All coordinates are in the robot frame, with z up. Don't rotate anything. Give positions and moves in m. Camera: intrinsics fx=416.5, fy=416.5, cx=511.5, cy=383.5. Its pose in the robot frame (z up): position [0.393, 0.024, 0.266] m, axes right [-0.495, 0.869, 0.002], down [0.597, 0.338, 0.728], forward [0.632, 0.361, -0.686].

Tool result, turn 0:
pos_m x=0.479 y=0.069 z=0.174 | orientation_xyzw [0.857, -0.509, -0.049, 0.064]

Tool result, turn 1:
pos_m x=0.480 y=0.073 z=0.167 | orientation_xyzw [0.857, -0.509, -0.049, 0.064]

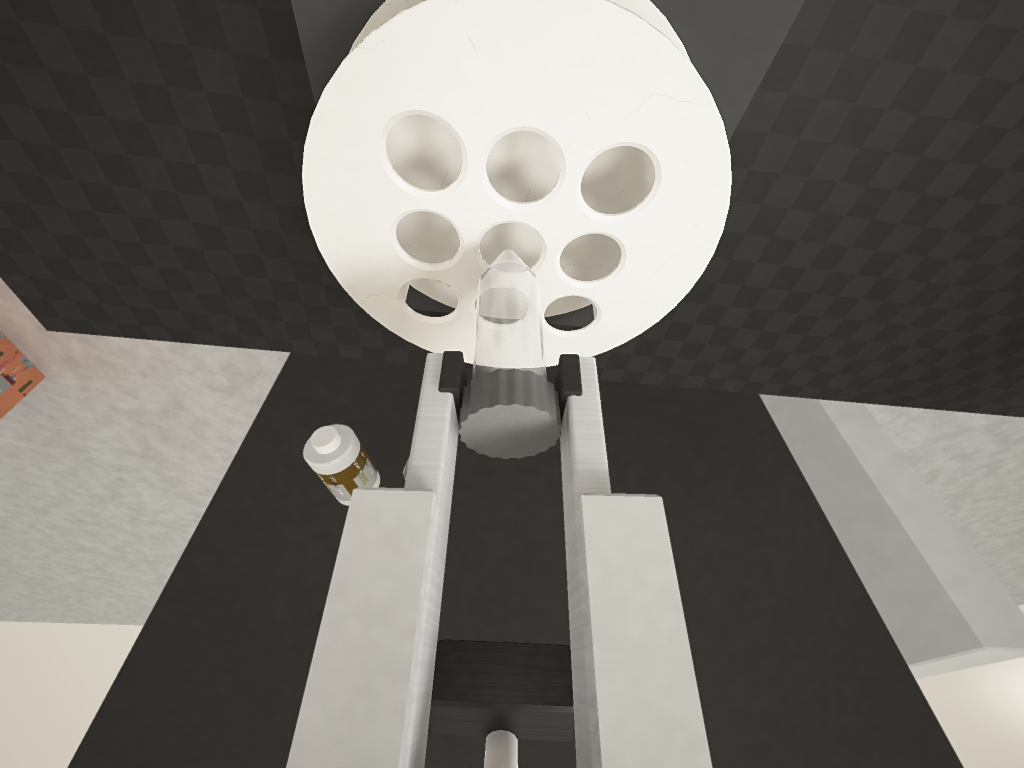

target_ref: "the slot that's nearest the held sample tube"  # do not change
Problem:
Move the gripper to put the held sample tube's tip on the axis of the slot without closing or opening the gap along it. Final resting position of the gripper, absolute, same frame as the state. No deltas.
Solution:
x=0.478 y=0.073 z=0.167

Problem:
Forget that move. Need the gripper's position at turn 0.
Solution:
x=0.479 y=0.069 z=0.174
